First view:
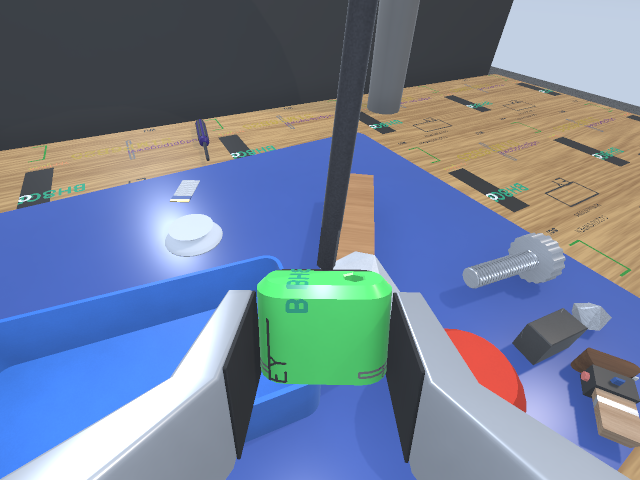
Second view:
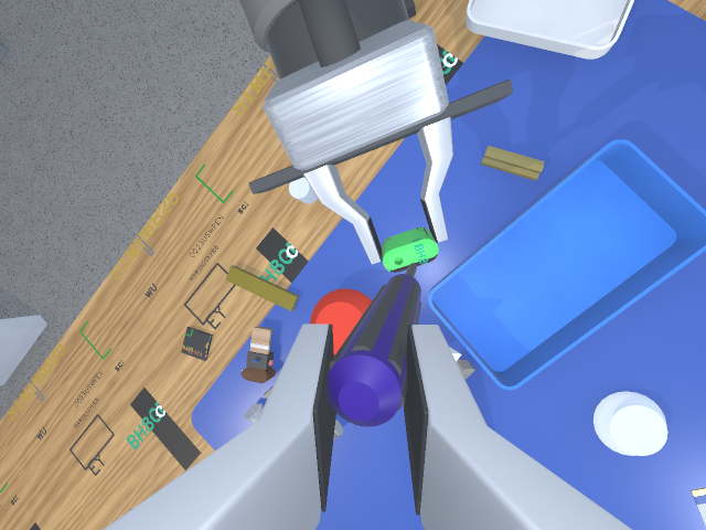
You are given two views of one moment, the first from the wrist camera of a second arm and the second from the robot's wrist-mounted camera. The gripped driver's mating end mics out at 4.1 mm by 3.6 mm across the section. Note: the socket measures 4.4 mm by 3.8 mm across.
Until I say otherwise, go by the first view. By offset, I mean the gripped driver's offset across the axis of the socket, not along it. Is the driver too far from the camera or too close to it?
Too far from the camera, by 4.3 mm.
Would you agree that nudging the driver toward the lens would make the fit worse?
No
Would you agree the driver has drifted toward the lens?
No
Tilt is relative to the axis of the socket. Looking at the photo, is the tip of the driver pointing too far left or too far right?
It's pointing too far left.
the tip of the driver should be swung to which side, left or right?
right
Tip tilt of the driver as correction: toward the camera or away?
As correction, the tip should be tilted 16° toward the camera.
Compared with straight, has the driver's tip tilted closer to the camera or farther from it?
Farther from the camera.
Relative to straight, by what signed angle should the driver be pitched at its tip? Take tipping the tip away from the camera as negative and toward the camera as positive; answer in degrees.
+16°
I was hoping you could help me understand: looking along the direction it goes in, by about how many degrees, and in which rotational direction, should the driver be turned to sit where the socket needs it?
19° counterclockwise
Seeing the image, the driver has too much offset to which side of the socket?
The left
